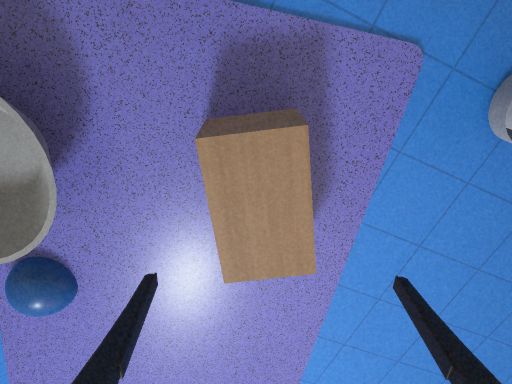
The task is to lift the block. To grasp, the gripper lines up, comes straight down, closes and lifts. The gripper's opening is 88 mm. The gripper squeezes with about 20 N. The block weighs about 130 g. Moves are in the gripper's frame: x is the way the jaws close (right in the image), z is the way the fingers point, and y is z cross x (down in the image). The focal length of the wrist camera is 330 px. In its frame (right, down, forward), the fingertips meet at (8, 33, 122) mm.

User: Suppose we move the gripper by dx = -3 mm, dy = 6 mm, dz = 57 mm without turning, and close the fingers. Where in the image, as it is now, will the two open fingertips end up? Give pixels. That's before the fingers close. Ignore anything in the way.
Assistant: (180, 216) and (344, 219)

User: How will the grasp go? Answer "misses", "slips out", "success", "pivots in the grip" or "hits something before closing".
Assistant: misses
